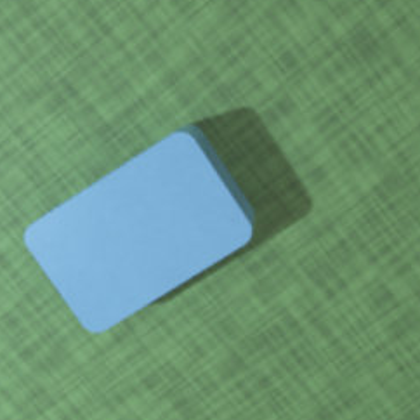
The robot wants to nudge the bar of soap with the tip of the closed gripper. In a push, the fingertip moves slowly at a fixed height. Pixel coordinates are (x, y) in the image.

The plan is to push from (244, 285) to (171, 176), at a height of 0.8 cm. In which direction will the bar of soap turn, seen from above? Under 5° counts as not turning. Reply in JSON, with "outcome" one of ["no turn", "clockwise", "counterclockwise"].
{"outcome": "counterclockwise"}
